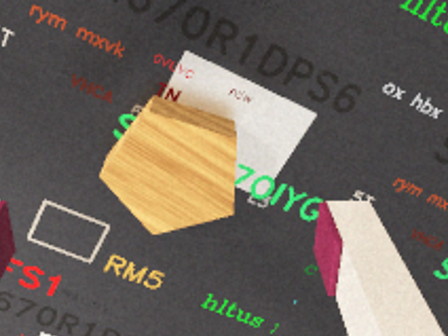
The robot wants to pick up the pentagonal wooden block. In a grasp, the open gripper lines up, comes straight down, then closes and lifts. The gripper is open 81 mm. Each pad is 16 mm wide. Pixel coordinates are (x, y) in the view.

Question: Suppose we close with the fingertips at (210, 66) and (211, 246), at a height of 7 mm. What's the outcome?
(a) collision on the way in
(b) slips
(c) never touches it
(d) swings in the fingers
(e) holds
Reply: e
